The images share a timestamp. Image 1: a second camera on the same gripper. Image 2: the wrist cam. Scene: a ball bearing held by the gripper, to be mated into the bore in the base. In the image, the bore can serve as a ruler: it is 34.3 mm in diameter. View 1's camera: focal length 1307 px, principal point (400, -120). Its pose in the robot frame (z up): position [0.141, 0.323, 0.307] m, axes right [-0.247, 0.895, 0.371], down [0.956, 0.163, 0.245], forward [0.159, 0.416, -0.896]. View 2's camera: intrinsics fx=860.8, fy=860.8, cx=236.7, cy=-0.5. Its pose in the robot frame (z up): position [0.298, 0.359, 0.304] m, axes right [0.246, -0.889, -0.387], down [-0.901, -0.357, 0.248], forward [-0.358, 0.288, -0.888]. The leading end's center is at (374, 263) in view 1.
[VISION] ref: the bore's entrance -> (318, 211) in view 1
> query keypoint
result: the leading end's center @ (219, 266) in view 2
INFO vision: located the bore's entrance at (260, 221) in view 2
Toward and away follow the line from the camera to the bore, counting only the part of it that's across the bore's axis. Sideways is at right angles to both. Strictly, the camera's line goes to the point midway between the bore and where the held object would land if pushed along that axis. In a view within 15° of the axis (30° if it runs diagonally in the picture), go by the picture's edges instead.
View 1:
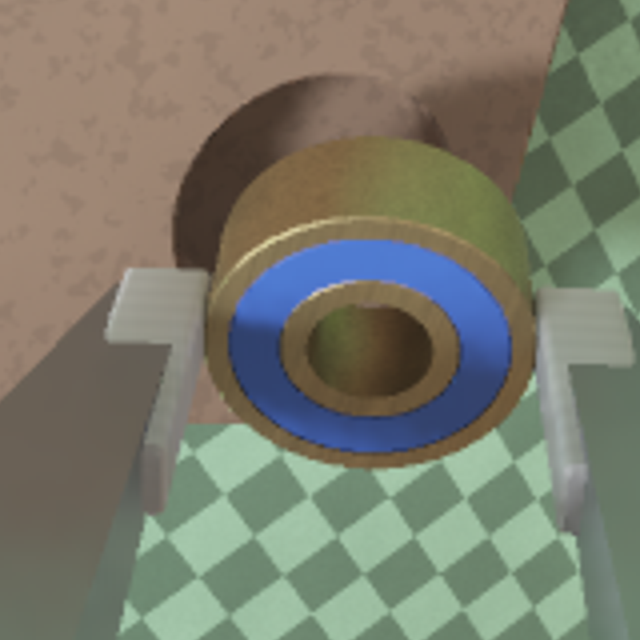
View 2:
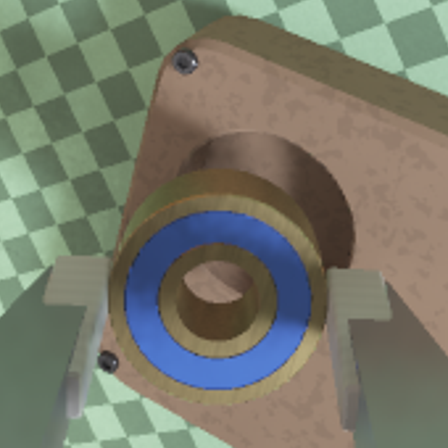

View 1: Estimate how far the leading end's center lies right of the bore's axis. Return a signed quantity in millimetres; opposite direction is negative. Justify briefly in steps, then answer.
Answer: Leading end at (374, 263), bore at (318, 211)
Gap along the axis ≈ 14.6 mm
Pushed straight in, it lands at (331, 201)
Its miss has a component of 16.0 px right
Scale that way ≈ 8.51 px/mm
Offset = 16.0 / 8.51 = 1.9 mm
Final answer: 1.9
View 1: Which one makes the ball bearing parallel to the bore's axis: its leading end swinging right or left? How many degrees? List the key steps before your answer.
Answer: Leading end at (374, 263)
10 mm back along its center line: (371, 329)
If it were straight, that would be at (408, 312)
The difference has a component of 41.1 px left
At about 9.93 px/mm, that's 41.1 / 9.93 = 4.1 mm
Its rear end leans asin(4.1 / 10) = 24° that way, so its leading end points right
Final answer: 24° left
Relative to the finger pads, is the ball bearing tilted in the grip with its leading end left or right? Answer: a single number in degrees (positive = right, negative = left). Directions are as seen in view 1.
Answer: 0
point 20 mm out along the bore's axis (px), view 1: (378, 300)
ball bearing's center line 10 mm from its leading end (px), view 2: (218, 292)
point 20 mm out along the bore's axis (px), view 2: (214, 280)
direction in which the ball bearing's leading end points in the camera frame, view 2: [0.00, -0.10, 0.99]
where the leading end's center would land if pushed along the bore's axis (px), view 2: (252, 224)
